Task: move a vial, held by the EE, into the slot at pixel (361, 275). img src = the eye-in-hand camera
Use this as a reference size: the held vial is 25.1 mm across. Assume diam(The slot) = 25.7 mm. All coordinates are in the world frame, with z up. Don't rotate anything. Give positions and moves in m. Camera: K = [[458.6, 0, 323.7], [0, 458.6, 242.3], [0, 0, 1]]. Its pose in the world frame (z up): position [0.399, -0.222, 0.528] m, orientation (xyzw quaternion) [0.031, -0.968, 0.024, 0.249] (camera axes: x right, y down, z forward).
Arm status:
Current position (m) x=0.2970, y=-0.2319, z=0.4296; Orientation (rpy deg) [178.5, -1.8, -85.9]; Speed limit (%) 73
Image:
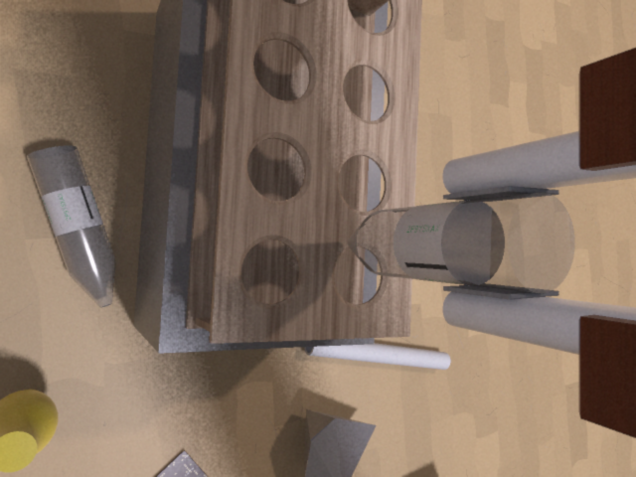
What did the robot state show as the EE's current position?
x=0.2970, y=-0.2319, z=0.4296
